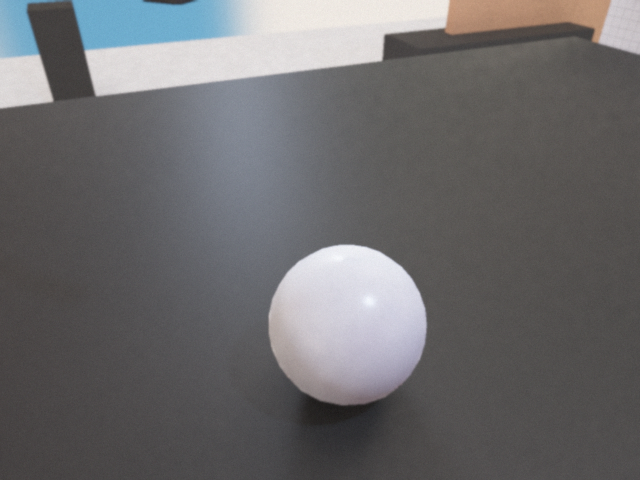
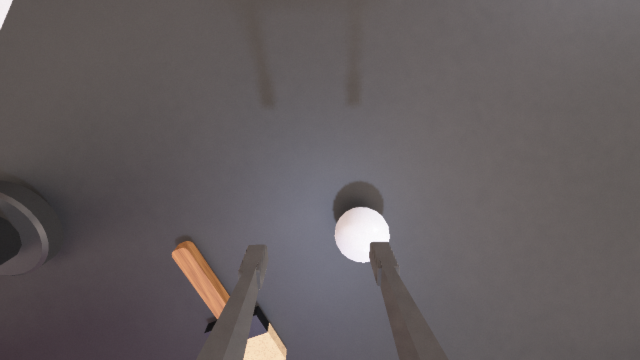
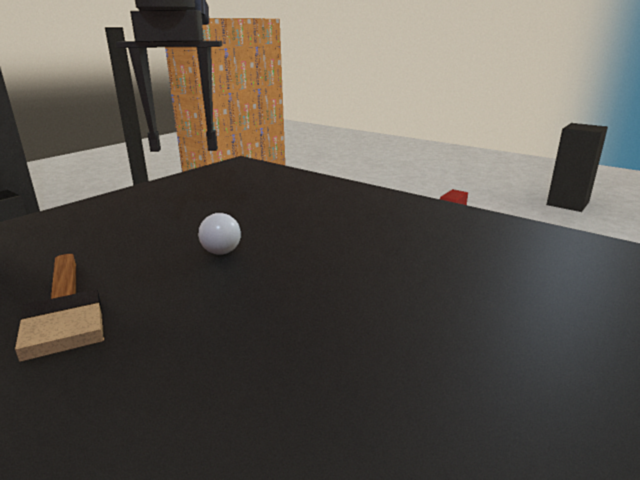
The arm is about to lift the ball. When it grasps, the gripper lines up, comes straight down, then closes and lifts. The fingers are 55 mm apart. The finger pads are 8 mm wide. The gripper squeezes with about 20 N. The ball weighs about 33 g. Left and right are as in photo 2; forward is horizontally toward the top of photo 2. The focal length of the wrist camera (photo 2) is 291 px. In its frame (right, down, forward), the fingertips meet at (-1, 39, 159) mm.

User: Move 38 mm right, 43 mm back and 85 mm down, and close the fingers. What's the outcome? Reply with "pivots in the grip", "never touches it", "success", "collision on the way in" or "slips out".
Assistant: success

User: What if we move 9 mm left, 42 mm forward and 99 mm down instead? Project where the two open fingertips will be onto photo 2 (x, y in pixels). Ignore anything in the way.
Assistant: (272, 137) and (340, 136)

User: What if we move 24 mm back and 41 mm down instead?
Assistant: (278, 247) and (356, 245)

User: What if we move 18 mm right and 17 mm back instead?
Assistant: (301, 277) and (398, 274)

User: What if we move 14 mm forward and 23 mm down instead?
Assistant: (272, 211) and (363, 208)

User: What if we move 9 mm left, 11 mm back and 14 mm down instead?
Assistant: (258, 253) and (349, 251)

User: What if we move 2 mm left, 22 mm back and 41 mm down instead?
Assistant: (275, 244) and (354, 242)

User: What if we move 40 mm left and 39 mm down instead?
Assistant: (217, 219) and (299, 216)

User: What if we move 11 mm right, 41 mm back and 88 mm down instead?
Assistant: (299, 233) and (361, 231)
